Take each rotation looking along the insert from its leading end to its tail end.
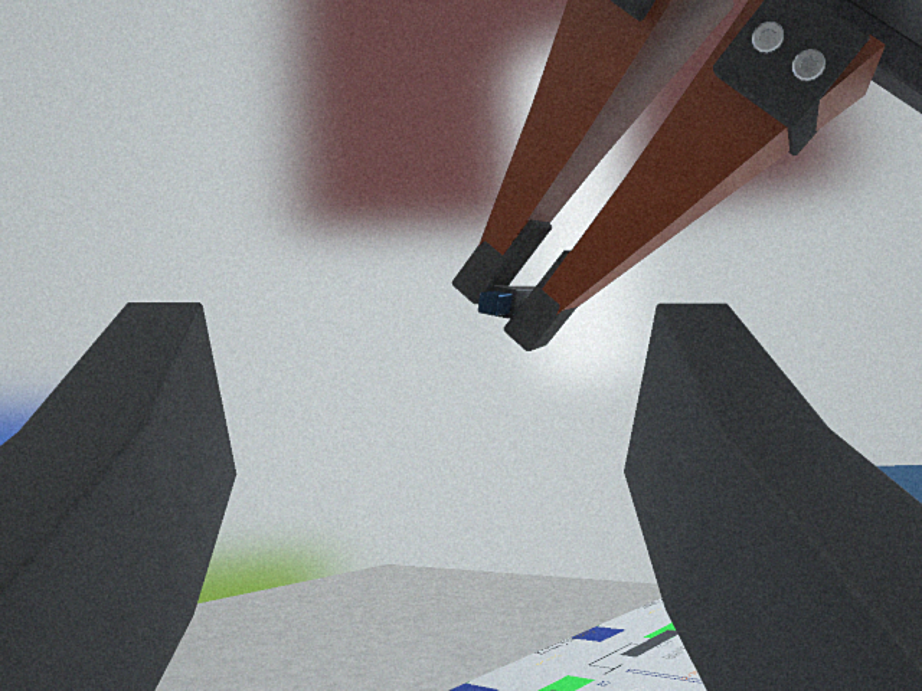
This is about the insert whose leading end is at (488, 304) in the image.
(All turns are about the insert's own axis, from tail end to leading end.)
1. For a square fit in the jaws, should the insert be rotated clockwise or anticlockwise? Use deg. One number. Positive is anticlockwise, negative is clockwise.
-30
